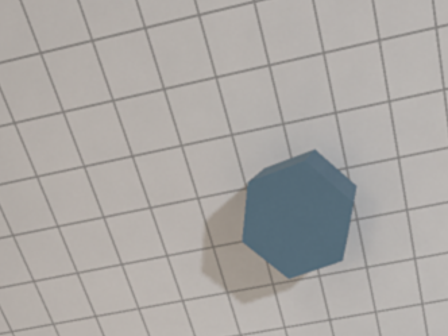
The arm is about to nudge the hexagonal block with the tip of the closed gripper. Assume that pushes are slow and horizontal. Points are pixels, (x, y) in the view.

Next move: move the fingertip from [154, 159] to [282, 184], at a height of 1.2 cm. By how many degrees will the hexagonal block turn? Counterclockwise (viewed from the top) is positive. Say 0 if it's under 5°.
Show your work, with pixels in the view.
In the view, it goes mostly right.
The center of mass is at [302, 212].
The push's line passes above the center of mass.
Pushing right, above the center of mass, turns it clockwise.
Answer: -7
